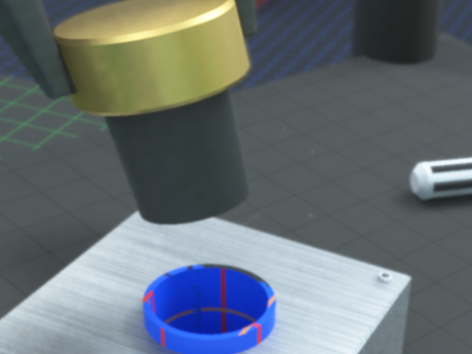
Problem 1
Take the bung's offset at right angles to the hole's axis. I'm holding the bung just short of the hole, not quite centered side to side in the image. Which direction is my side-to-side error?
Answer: Leftward.
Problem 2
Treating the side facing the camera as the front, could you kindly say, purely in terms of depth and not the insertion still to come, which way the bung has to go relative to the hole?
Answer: Toward the front
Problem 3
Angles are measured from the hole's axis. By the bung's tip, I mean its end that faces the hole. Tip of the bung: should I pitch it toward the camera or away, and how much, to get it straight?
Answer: Away, 9°
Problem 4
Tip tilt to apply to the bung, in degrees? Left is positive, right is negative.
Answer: +13°
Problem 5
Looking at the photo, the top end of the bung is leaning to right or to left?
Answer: left
